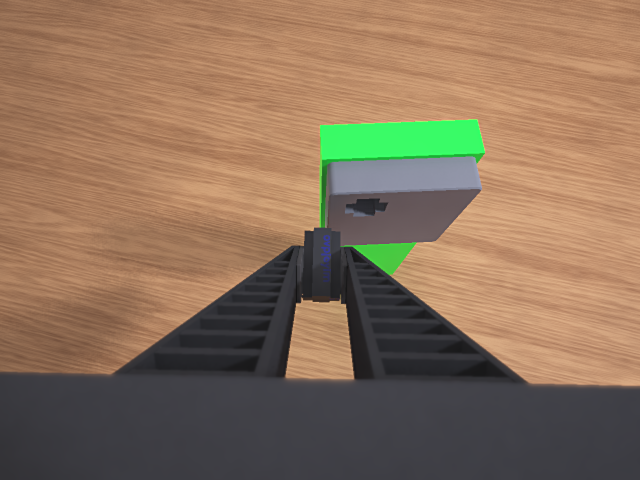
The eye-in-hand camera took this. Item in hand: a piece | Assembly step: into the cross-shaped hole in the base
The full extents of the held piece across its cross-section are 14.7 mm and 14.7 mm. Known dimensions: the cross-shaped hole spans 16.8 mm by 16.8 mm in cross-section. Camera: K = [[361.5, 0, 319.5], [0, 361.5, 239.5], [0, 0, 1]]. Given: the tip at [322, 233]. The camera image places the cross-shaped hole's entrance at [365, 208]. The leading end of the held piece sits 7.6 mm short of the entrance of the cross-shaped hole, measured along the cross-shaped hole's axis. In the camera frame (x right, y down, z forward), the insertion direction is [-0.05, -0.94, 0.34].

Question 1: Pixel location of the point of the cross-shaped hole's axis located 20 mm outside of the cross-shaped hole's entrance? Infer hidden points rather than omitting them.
[370, 254]

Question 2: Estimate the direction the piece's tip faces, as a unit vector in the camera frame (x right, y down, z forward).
[0.02, -0.95, 0.32]

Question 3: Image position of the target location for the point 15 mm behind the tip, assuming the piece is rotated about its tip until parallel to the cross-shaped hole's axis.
[324, 268]

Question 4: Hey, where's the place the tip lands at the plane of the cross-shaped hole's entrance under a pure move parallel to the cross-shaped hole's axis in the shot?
[321, 217]

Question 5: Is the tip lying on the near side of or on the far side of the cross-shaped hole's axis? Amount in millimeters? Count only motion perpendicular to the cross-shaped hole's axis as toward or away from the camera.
Far side, 5.7 mm

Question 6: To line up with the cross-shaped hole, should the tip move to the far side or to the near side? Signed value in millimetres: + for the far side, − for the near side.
-5.7

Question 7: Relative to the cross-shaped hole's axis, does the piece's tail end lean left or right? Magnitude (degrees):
Left, 4°

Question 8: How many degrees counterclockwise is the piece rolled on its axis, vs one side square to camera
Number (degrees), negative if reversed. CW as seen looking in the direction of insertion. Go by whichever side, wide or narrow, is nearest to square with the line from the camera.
0
